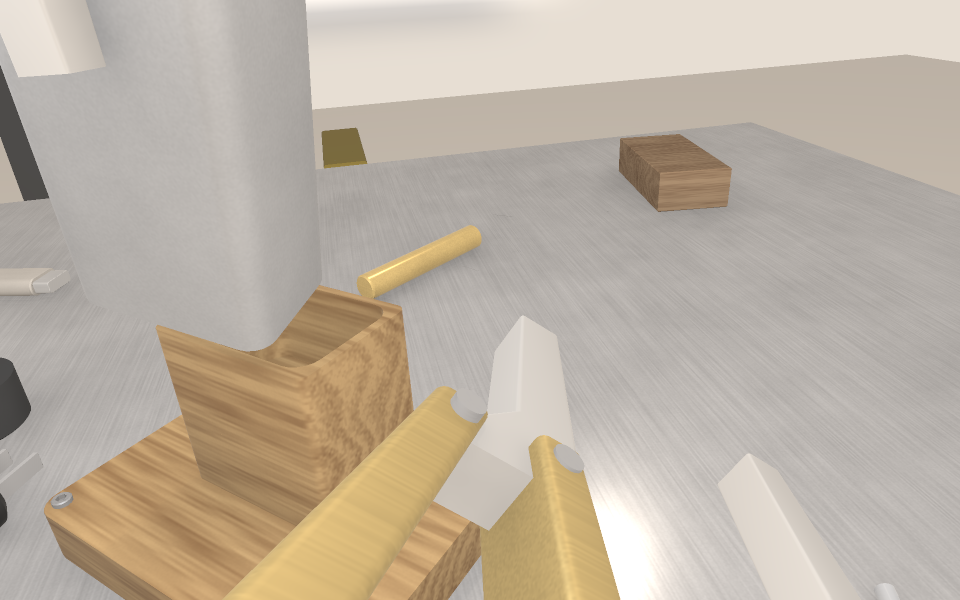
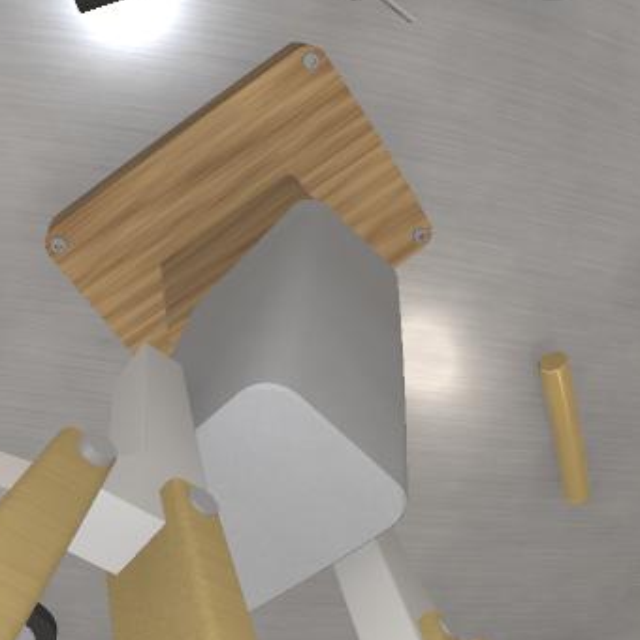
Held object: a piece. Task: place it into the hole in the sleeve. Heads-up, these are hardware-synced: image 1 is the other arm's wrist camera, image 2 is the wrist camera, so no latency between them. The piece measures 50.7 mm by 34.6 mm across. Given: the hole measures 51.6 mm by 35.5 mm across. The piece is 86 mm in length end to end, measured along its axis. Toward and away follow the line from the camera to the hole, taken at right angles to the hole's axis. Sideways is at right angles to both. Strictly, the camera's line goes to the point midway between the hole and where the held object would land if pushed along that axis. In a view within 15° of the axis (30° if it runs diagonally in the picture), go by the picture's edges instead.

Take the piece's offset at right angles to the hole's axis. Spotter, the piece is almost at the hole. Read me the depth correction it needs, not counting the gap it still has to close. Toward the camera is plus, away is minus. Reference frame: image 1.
-1.9 mm
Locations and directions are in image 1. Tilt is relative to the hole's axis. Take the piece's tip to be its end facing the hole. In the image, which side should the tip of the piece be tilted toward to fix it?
Right
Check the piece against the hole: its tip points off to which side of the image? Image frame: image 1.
Left
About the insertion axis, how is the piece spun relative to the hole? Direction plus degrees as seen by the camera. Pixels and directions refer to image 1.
CCW 15.0°
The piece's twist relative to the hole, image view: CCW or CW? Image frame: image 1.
CCW
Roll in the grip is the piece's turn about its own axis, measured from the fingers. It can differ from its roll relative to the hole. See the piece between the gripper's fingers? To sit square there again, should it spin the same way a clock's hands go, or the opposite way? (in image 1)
It should spin the opposite way to a clock's hands, by 2.0°.
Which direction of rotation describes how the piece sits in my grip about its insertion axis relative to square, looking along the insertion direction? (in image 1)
Clockwise
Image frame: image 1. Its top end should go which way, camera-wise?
Away from the camera.
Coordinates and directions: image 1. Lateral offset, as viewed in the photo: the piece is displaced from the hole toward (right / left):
Left
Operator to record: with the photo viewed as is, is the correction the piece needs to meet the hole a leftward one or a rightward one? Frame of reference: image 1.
Rightward
